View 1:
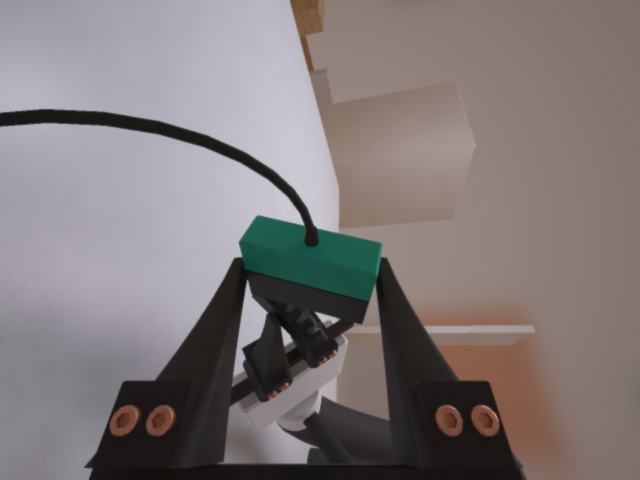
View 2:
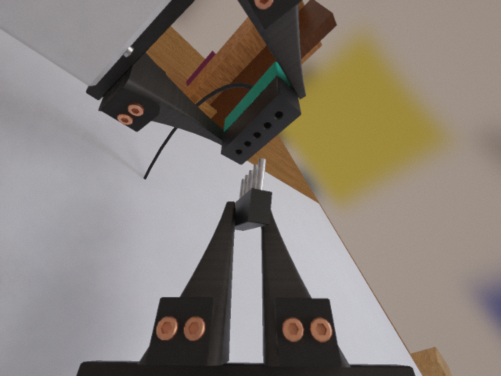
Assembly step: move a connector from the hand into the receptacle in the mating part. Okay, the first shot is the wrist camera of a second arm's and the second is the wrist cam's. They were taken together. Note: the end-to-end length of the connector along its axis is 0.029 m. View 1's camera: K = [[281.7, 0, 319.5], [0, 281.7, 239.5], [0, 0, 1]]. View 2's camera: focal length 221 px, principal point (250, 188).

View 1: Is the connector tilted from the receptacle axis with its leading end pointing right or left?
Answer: right
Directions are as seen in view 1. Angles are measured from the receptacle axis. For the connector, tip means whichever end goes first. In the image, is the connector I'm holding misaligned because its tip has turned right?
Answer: Yes
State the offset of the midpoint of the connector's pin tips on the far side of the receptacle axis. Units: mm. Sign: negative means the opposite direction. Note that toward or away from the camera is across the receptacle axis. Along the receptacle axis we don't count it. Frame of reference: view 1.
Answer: 6.4
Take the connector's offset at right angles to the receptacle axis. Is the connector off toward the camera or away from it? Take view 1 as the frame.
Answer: away
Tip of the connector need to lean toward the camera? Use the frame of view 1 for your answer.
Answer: No
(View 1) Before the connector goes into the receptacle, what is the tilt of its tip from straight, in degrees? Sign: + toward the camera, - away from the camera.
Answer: +14°
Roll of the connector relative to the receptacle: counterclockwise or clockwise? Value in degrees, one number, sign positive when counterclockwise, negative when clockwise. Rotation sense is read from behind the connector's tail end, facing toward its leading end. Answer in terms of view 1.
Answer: 22
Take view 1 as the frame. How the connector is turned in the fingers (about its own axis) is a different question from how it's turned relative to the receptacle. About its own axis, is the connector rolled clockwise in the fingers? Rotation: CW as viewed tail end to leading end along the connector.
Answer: yes
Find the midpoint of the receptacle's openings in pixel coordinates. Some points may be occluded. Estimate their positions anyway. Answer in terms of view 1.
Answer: (310, 293)
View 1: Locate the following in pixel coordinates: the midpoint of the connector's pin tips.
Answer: (294, 301)
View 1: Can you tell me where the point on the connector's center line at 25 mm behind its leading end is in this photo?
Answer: (284, 315)
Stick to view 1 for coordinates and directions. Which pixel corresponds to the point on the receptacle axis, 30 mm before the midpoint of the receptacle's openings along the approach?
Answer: (309, 326)
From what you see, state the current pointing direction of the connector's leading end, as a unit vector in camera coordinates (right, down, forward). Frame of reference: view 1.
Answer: [0.31, -0.49, -0.82]
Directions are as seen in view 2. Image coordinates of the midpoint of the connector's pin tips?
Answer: (251, 171)
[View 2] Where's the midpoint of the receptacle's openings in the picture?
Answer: (257, 135)
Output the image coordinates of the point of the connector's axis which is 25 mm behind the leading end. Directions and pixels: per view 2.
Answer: (246, 219)
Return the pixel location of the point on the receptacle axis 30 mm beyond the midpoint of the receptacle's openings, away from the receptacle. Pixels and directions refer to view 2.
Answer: (257, 181)
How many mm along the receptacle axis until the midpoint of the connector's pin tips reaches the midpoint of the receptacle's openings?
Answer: 16.5 mm
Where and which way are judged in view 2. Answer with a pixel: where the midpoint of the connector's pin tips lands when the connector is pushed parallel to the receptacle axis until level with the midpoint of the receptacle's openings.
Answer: (252, 148)
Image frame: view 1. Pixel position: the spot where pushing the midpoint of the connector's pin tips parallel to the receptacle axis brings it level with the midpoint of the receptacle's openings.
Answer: (294, 281)
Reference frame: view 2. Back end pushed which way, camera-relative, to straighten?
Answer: Toward the camera.
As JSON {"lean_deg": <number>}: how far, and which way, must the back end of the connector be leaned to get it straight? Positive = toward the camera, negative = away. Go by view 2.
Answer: {"lean_deg": 19}
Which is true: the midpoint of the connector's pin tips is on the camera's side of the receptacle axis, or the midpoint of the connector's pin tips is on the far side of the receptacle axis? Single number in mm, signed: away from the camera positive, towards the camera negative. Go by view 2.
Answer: 9.1
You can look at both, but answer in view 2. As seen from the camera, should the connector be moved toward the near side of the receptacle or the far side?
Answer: near
